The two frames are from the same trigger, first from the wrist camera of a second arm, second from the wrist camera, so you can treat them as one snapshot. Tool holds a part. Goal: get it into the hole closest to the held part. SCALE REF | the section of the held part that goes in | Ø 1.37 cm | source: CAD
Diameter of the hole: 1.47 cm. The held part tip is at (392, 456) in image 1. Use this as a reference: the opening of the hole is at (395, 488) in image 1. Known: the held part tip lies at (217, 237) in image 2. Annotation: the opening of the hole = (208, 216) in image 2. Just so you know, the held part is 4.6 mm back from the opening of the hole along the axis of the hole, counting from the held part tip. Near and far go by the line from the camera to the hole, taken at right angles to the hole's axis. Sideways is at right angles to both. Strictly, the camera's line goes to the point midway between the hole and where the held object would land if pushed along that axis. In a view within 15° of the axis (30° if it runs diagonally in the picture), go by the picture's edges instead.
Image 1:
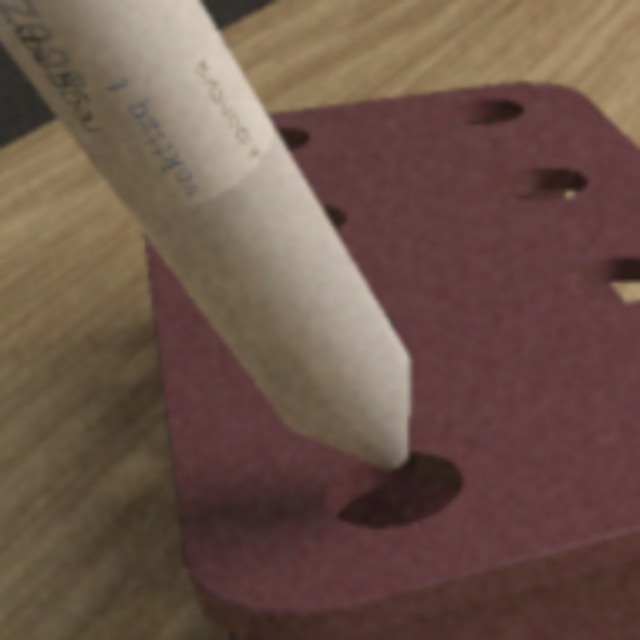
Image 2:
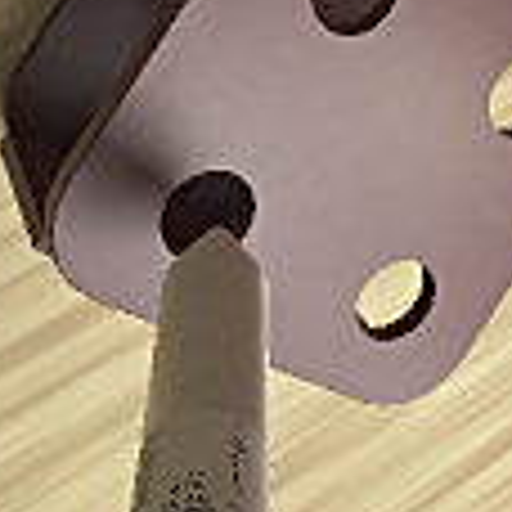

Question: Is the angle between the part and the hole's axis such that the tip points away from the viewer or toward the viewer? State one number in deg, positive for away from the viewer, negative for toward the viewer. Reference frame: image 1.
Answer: 14.4
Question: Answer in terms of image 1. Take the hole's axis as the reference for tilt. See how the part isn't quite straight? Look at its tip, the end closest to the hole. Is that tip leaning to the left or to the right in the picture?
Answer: Right
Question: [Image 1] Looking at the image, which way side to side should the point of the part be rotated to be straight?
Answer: Left
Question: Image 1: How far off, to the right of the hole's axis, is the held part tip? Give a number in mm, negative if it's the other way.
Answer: 0.3
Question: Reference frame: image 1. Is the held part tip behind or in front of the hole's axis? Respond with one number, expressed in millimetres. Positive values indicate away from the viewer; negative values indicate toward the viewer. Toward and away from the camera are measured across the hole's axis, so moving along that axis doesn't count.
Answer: -0.7
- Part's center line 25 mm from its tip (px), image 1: (286, 297)
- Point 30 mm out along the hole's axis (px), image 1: (349, 239)
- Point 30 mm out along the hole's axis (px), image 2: (289, 339)
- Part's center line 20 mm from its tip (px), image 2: (212, 327)
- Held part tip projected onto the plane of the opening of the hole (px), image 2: (207, 221)
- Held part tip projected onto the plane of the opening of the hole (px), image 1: (398, 491)
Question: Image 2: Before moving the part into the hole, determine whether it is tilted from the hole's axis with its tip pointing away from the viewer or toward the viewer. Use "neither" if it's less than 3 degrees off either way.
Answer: Away
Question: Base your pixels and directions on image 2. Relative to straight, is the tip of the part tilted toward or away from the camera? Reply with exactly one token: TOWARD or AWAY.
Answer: AWAY
